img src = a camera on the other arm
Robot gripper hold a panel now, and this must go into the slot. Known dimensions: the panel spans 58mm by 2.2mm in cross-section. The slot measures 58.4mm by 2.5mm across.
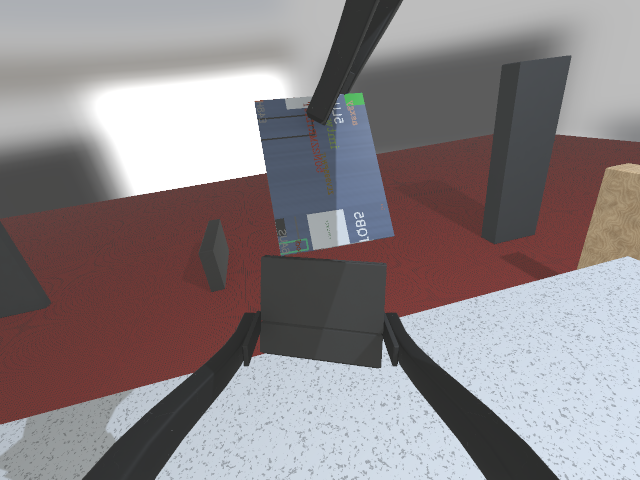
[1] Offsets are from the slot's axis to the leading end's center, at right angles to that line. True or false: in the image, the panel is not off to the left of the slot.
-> True

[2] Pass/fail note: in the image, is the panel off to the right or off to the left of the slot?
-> Off to the right

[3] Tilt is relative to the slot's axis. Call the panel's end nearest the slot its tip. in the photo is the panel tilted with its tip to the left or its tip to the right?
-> right

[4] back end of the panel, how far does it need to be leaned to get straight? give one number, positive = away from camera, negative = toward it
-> -13°

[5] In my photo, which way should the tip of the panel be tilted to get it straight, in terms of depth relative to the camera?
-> Away from the camera

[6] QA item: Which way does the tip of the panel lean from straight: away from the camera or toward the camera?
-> The tip leans 13° toward the camera.
